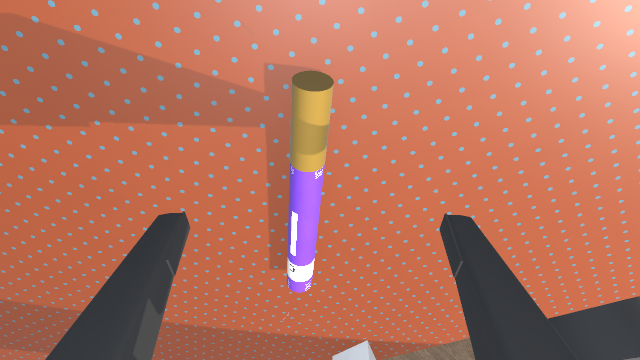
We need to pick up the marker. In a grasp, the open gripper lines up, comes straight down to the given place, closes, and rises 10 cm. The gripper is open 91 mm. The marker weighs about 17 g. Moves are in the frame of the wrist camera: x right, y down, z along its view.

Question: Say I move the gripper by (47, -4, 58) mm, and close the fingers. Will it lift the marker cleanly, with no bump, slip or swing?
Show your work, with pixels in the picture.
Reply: Open fingertips: (319, 200) and (496, 201)
Their height above the table: 6 mm
Way in: a finger hits the marker at (306, 210).
Answer: No.

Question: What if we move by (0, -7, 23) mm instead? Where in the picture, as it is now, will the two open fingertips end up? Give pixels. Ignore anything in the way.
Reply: (206, 196) and (424, 198)

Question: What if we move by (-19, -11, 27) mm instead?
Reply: (166, 187) and (378, 189)

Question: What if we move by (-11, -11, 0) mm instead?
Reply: (157, 190) and (411, 191)

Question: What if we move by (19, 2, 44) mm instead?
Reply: (259, 213) and (451, 214)
